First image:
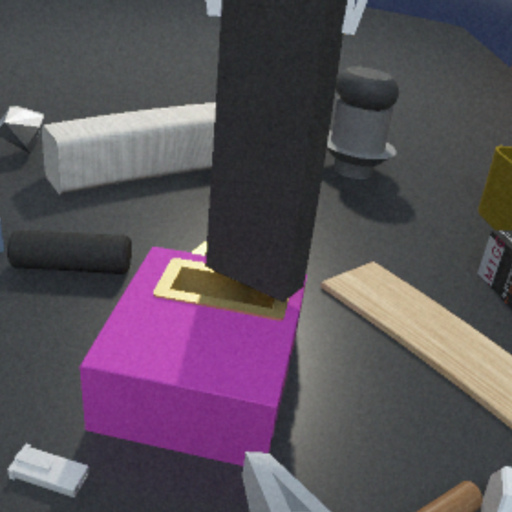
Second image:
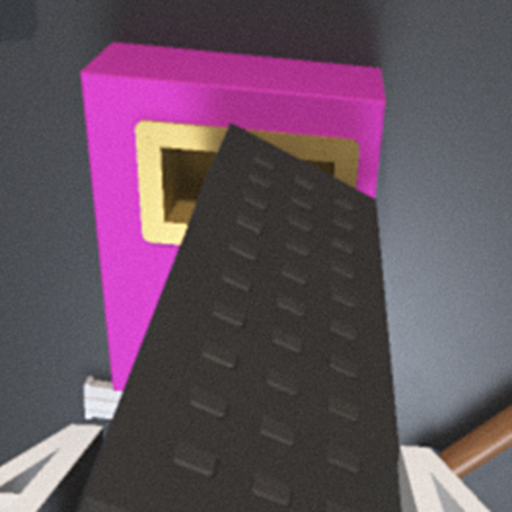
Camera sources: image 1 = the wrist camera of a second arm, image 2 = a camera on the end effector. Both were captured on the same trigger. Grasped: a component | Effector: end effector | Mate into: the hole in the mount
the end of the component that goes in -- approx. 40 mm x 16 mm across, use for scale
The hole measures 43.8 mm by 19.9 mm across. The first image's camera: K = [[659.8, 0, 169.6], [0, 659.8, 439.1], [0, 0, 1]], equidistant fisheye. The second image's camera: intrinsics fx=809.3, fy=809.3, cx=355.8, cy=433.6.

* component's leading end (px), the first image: (253, 278)
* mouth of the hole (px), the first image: (225, 286)
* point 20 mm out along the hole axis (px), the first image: (228, 246)
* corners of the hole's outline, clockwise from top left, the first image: (181, 266), (279, 284), (272, 308), (169, 289)
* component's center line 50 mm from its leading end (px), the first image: (266, 171)
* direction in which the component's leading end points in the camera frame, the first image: [-0.03, 0.69, 0.73]
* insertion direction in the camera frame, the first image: [-0.03, 0.69, 0.73]
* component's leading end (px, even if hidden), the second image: (291, 188)
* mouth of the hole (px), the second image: (247, 193)
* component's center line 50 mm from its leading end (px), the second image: (279, 275)
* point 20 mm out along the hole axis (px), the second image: (239, 223)
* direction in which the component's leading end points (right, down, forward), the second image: [-0.01, -0.60, 0.80]
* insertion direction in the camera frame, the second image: [-0.01, -0.60, 0.80]
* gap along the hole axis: 4.1 mm
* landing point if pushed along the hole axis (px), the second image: (292, 182)
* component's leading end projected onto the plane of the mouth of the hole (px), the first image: (252, 286)
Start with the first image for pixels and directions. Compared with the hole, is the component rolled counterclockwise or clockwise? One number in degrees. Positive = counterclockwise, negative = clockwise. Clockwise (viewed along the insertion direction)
-23
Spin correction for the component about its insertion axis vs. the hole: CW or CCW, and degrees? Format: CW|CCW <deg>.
CCW 23
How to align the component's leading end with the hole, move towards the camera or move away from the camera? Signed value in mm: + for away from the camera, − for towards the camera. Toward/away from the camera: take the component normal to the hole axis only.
-2.2
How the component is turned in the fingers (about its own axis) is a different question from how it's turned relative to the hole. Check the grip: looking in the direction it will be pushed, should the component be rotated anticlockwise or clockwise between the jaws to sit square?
It should be rotated anticlockwise between the jaws.
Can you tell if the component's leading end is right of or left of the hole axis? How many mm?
right, 11.8 mm
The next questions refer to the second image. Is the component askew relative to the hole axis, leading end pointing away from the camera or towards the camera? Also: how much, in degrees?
0°
